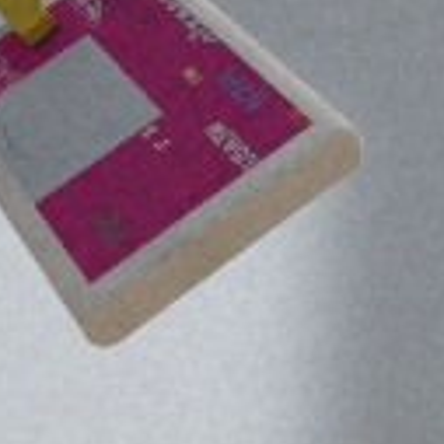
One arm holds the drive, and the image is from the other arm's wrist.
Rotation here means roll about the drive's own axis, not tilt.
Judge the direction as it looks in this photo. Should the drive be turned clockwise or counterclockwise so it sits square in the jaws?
counterclockwise
